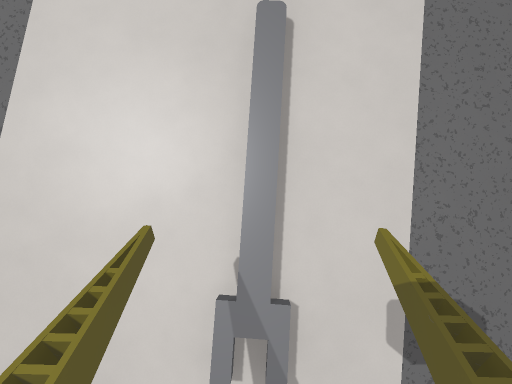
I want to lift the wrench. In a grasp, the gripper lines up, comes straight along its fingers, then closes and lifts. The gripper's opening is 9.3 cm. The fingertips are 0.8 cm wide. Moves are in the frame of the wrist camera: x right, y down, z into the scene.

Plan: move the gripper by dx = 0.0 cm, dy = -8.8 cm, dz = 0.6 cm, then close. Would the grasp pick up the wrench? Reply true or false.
false
